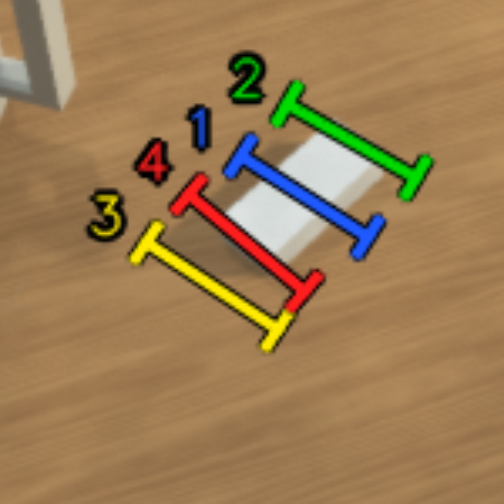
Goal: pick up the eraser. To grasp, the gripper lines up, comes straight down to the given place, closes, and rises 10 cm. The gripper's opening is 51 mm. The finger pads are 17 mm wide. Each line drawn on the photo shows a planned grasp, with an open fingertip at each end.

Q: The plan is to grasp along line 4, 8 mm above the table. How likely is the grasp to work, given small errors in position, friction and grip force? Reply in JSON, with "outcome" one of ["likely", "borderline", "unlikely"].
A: {"outcome": "likely"}
